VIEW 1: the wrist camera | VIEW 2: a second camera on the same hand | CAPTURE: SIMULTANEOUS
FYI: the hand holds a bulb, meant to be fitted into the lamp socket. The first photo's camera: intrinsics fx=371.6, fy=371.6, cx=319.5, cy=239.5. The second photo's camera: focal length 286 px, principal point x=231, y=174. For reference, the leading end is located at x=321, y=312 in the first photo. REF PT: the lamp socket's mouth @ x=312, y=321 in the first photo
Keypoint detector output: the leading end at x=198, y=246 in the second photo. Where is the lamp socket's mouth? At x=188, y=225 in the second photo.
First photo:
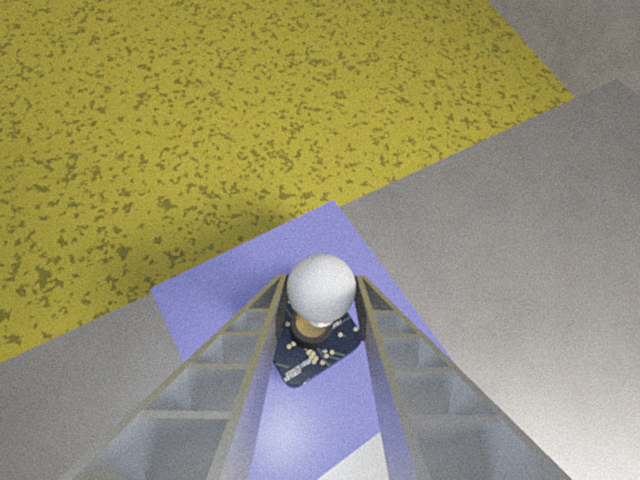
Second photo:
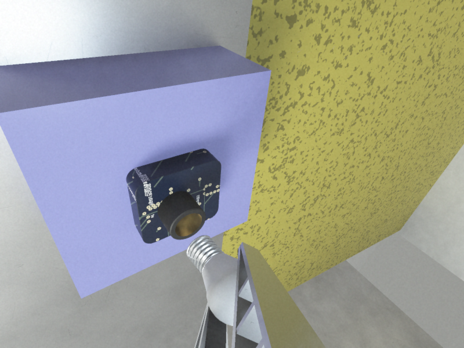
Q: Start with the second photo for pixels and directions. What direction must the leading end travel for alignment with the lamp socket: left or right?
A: right

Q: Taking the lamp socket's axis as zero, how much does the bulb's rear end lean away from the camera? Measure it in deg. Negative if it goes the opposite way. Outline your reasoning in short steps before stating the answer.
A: If it were straight, the bulb would be seen about 58° from end-on
It's seen about 55° from end-on
Its rear end leans 58 - 55 = 3° closer to the camera, so its leading end points farther from the camera
=> -3

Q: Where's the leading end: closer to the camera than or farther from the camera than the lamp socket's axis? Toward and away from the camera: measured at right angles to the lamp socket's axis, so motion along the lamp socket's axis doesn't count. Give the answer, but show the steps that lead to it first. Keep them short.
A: The second photo: leading end at x=198, y=246, lamp socket at x=188, y=225
The first photo: leading end at x=321, y=312, lamp socket at x=312, y=321
Let g be the gap along the axis, d the offset away from the second photo's camera, and s the offset to the right in the second photo
s ≈ -1.8 mm
In the second photo it looks 9.3 mm out along the axis: 0.8 g + 0.6 d + 0.01 s = 9.3
In the first photo it looks 3.9 mm out along the axis: 0.27 g + 0.89 d + 0.37 s = 3.9
Solving: g = 10.1 mm, d = 2.1 mm
=> farther

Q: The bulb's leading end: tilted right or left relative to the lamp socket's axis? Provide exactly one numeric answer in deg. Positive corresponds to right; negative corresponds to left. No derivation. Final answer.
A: -4
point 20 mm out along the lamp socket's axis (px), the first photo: x=316, y=305
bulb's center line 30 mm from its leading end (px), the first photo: x=321, y=282
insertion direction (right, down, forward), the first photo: [-0.09, 0.46, 0.88]
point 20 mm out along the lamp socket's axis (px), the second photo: x=213, y=259
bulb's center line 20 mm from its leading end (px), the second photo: x=227, y=280
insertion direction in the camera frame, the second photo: [-0.56, -0.54, 0.63]
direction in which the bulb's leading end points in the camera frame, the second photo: [-0.61, -0.47, 0.64]
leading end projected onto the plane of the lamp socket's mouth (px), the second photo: x=187, y=229
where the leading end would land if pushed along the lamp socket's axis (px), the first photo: x=318, y=319

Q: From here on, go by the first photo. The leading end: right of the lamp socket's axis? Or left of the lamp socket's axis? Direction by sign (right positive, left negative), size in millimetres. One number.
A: 2.4

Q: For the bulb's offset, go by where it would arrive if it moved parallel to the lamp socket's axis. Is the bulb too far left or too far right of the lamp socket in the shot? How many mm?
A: Right, 2.4 mm
